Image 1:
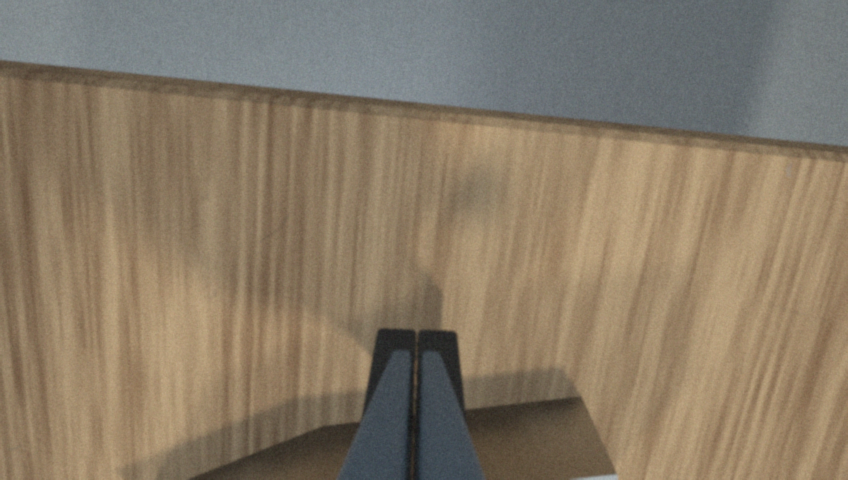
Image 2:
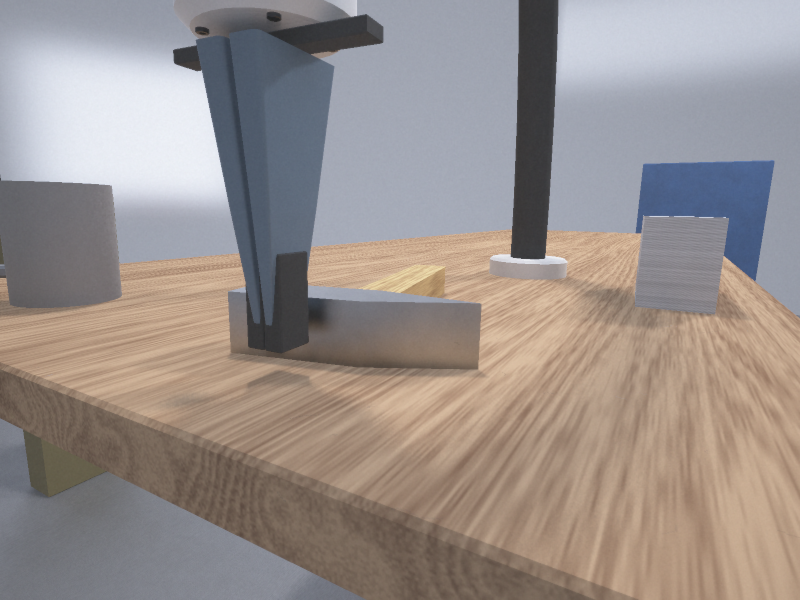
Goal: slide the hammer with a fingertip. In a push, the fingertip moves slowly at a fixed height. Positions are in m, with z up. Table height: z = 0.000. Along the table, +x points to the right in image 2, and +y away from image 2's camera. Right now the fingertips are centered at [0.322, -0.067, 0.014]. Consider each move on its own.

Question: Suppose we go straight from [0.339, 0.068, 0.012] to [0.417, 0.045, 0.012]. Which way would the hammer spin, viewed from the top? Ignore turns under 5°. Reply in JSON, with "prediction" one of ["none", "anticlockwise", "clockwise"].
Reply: {"prediction": "clockwise"}

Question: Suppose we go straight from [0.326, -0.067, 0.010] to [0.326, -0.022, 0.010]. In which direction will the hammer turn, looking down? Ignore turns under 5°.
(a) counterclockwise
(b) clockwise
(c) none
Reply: b
